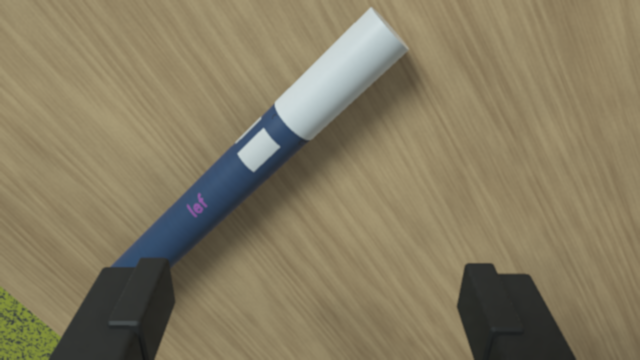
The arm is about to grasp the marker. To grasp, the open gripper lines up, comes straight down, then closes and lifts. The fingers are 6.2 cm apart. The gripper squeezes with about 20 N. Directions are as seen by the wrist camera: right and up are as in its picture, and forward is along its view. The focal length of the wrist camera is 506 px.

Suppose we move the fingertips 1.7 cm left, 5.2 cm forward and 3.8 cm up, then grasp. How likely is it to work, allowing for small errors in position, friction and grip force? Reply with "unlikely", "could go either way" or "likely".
could go either way
